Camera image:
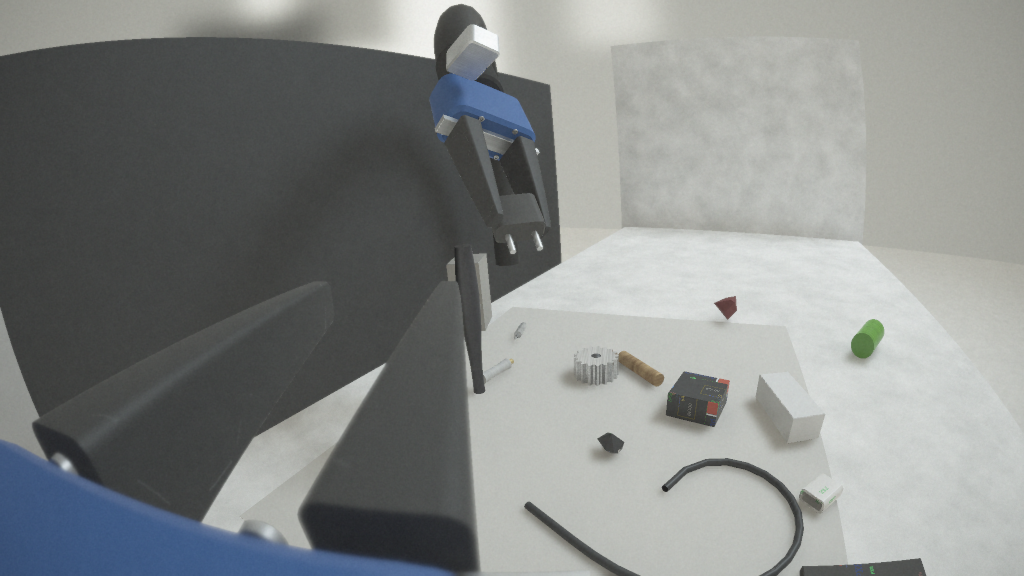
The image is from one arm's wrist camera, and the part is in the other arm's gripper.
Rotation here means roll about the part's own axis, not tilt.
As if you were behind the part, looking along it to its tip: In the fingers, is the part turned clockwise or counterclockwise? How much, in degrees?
Clockwise, 27°
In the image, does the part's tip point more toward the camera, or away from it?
Toward
